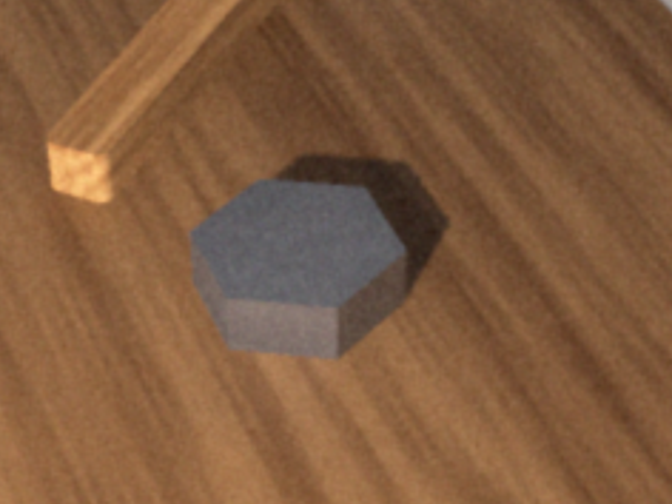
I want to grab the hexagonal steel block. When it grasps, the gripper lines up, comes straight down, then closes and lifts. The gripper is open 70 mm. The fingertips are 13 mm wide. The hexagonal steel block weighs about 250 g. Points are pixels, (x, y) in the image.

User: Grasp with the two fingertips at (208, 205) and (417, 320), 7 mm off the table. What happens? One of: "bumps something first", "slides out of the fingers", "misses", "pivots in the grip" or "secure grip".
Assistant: secure grip
